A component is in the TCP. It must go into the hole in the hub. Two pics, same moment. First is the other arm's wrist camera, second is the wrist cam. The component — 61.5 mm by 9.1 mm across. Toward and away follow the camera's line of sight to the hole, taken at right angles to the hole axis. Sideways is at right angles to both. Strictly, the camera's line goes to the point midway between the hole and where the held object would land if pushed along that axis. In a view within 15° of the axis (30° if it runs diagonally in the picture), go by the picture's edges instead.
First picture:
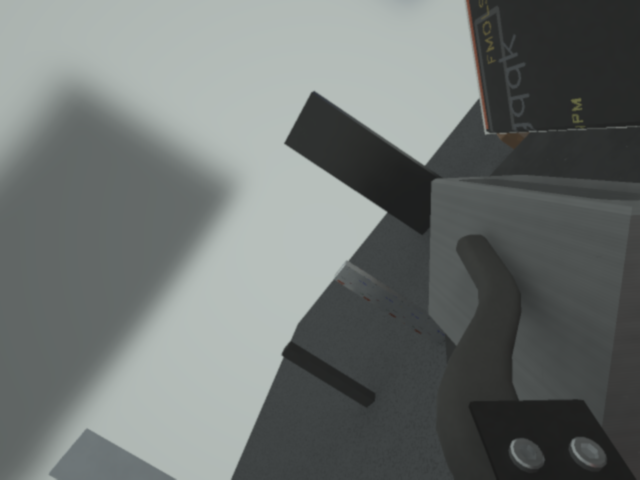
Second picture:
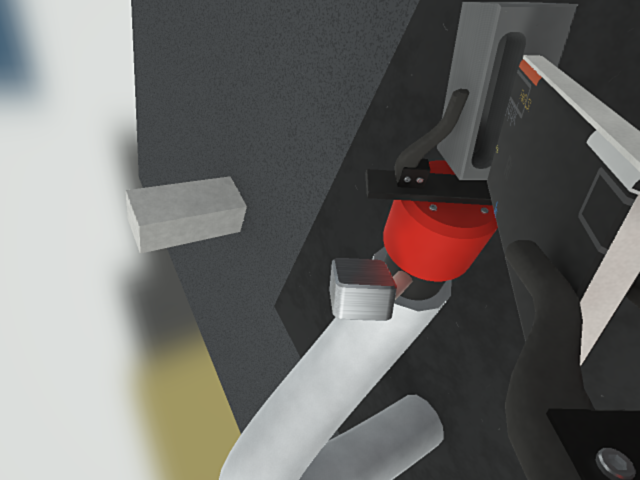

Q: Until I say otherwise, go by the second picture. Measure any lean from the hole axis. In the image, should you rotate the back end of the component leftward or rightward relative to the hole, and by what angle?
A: Rightward, 13°
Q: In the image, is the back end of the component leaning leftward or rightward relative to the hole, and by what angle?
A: Leftward, 13°
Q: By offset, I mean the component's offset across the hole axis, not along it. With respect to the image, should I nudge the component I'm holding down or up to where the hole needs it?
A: up
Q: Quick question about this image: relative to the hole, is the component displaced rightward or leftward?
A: It's displaced rightward.
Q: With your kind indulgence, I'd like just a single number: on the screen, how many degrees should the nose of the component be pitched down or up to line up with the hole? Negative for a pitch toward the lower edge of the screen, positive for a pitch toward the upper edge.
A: -2°
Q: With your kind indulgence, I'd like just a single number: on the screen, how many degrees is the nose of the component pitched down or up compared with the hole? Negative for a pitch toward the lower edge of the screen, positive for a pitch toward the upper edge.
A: +2°
